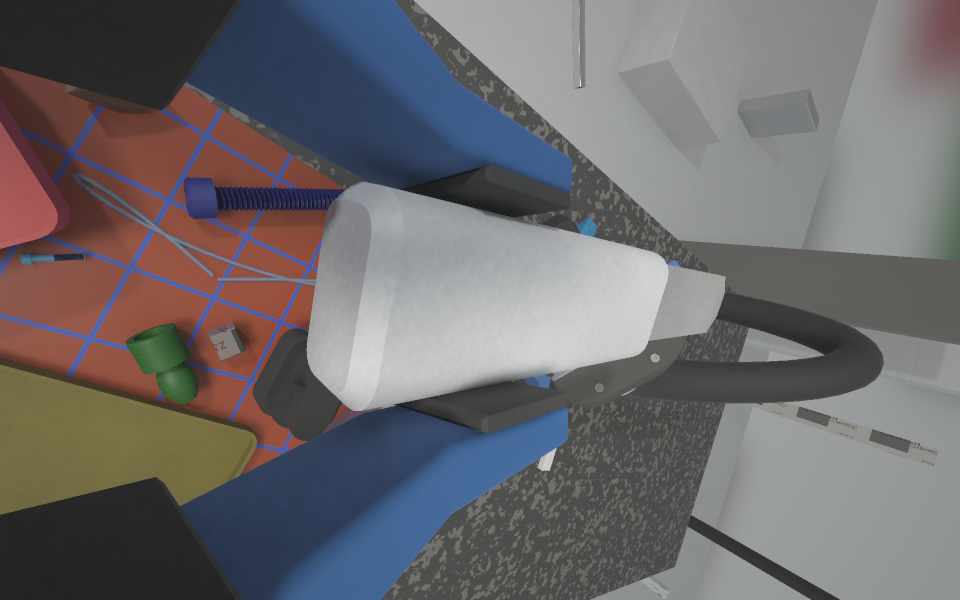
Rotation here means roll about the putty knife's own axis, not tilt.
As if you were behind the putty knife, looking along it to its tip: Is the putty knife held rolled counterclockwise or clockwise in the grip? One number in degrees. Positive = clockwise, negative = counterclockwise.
16

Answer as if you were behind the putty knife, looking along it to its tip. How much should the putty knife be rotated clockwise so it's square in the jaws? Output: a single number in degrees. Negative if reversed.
-16

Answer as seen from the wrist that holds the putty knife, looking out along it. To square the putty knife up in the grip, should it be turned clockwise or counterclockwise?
counterclockwise
